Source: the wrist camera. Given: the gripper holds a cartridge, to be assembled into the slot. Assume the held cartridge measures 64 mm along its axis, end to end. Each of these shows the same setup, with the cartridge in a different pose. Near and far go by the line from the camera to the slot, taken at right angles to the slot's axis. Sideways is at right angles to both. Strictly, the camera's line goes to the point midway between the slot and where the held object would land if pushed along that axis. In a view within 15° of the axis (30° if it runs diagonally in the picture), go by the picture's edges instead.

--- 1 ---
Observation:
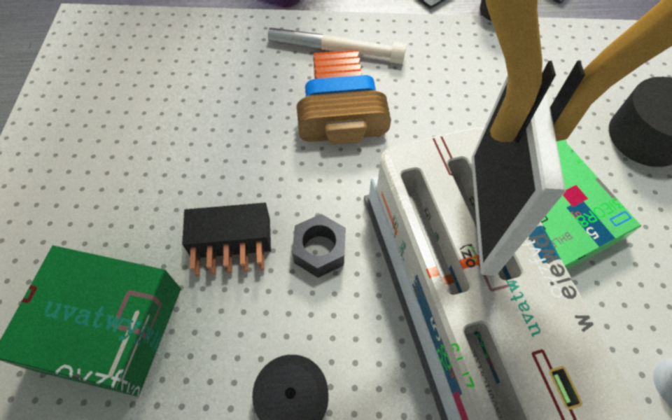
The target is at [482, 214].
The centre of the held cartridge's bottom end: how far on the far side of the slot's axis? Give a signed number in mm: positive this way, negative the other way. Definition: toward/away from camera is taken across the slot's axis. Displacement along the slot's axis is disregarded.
-1.0

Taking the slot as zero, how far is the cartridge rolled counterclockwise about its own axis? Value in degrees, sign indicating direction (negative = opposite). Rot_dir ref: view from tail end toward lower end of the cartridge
-19

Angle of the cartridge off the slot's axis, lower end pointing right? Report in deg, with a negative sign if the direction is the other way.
0

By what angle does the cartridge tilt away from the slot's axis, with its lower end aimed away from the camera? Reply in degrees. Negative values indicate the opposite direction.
0

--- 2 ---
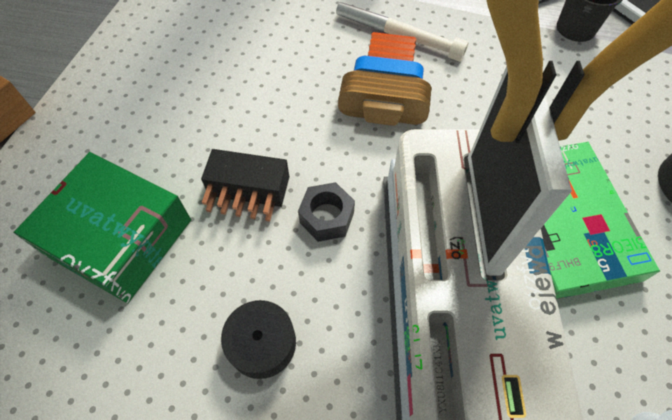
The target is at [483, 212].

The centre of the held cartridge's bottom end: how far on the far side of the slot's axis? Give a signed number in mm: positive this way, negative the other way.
0.0

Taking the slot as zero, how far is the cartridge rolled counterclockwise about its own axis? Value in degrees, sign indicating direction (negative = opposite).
0

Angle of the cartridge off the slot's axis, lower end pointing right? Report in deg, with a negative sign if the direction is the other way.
0

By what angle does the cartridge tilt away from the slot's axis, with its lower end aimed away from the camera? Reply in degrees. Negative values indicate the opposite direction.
0

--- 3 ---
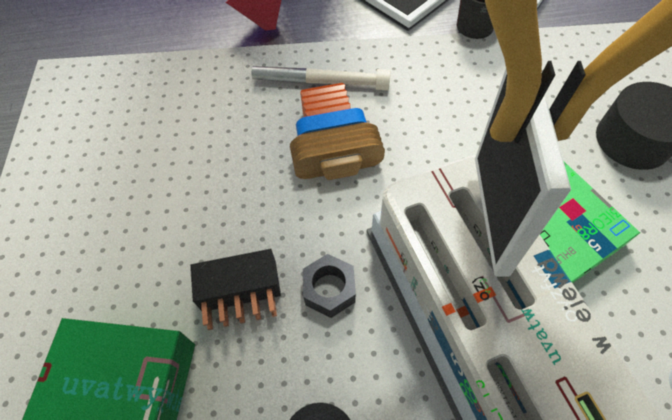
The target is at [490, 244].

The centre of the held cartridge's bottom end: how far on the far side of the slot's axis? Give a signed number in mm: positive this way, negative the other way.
6.6

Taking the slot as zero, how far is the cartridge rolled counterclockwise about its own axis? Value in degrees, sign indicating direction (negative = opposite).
-22

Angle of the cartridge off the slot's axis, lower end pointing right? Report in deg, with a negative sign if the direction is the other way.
2

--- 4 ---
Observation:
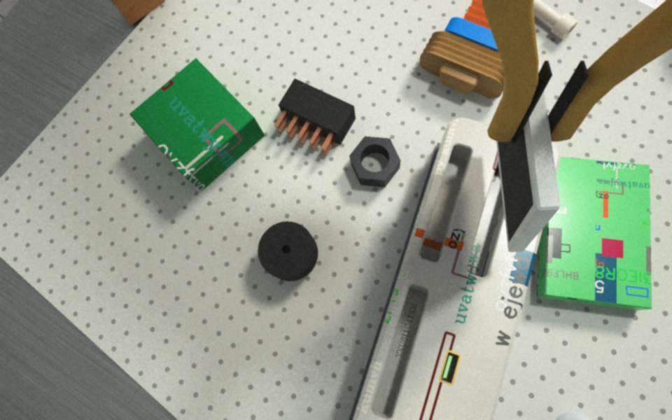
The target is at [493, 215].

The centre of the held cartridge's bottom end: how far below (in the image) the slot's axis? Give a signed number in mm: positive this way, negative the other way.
-6.4

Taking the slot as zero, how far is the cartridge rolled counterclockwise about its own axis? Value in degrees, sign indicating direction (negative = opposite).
20

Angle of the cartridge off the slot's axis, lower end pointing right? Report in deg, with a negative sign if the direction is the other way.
6

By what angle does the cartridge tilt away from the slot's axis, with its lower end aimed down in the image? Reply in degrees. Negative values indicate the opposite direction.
2

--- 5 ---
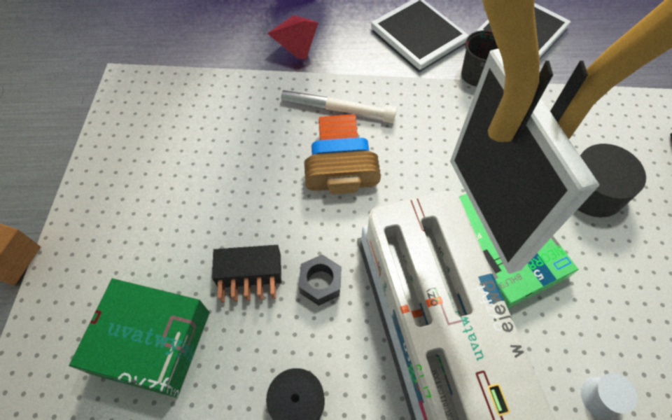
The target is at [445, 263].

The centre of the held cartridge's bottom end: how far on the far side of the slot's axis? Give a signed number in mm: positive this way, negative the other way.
-3.7

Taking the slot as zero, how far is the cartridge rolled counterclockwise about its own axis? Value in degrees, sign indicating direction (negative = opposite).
3

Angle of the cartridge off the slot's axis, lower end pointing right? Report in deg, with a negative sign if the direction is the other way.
0

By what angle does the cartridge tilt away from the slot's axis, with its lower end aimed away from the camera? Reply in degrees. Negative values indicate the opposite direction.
0

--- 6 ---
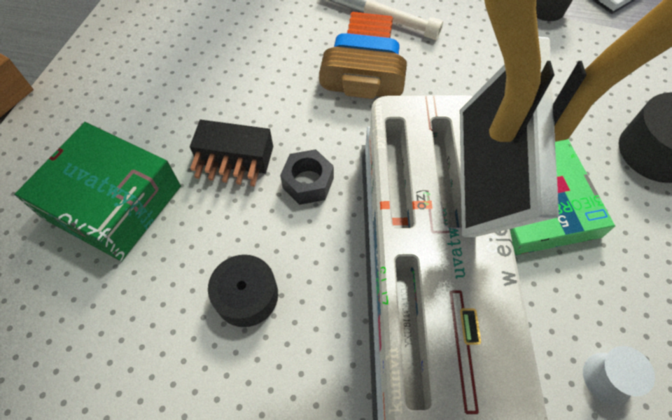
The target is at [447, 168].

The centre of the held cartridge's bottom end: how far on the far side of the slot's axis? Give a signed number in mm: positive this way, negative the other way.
-5.1

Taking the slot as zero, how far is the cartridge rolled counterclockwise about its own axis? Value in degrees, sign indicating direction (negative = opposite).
-1

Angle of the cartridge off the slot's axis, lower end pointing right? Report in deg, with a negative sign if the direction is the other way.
-13

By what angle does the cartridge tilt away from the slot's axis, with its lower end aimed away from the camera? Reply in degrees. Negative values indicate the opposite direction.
16
